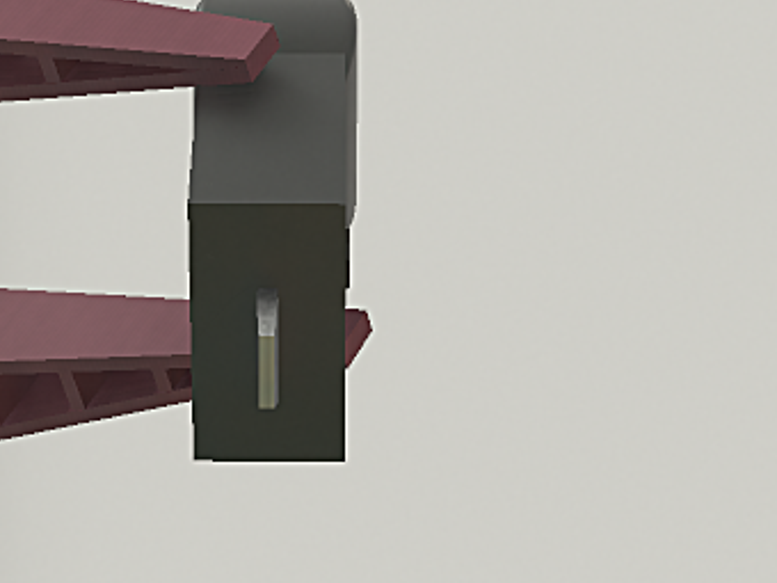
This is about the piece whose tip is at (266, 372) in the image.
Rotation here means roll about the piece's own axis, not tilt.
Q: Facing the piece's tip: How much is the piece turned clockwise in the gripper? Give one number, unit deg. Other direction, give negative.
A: +16
